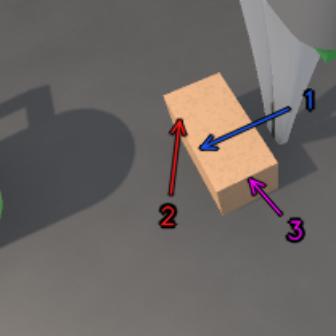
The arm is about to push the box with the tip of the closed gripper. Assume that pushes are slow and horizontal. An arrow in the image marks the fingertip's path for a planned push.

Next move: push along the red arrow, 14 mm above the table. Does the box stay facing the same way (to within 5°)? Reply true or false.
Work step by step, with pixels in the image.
The push goes from (170, 194) to (179, 121).
In the image, it goes mostly up.
The center of mass is at (221, 142).
The push's line passes left of the center of mass.
Pushing up, left of the center of mass, turns it clockwise.
Answer: false
